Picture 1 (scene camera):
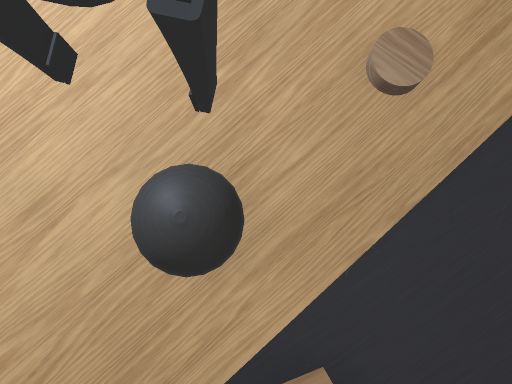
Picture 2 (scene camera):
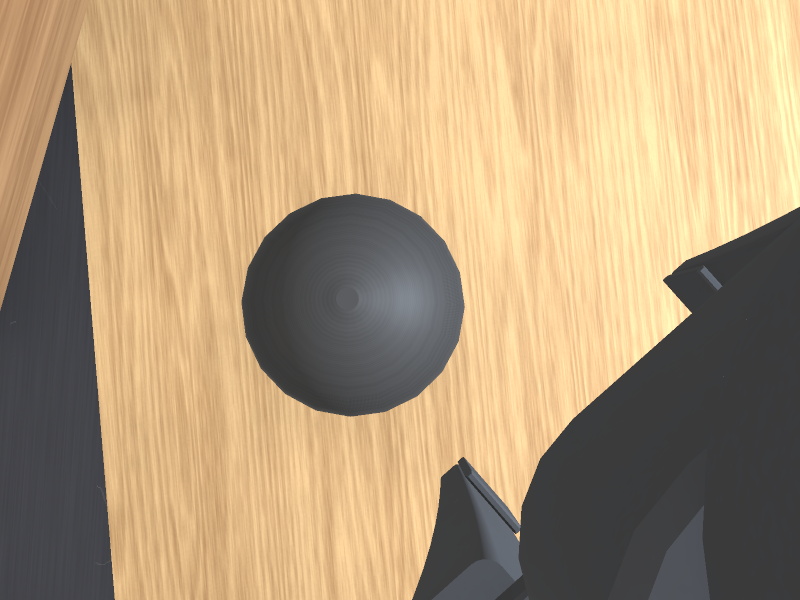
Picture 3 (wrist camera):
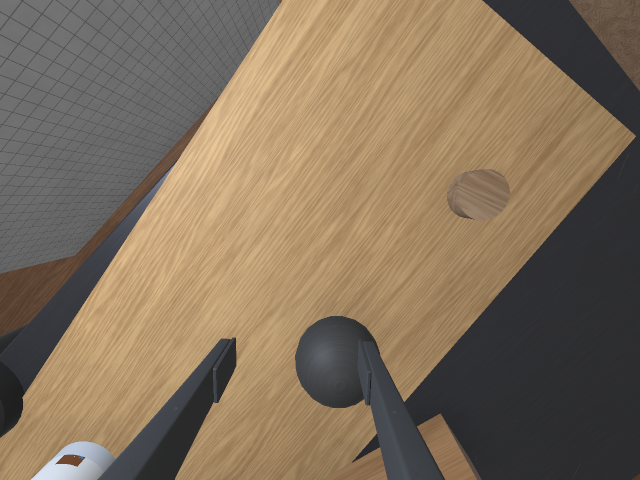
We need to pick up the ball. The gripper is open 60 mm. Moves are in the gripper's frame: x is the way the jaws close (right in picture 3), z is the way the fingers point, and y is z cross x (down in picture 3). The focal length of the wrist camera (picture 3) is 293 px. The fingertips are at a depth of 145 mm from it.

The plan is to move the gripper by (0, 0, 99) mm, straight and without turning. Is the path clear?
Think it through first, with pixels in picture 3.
Path of the gripper's tip: (297, 352) to (306, 289)
Height above the table: 122 mm to 23 mm
Nothing is in the way.
Answer: Yes

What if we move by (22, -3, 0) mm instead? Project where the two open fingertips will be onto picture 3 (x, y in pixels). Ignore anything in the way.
(281, 345) and (403, 348)

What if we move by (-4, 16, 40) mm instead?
(248, 341) and (342, 343)

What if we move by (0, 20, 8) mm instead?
(241, 380) and (354, 382)

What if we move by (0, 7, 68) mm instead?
(263, 311) and (345, 313)

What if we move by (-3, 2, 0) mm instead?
(230, 354) and (351, 356)

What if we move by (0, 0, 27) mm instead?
(249, 327) and (352, 329)

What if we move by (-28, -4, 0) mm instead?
(180, 343) and (302, 346)

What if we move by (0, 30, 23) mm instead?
(248, 379) and (350, 381)
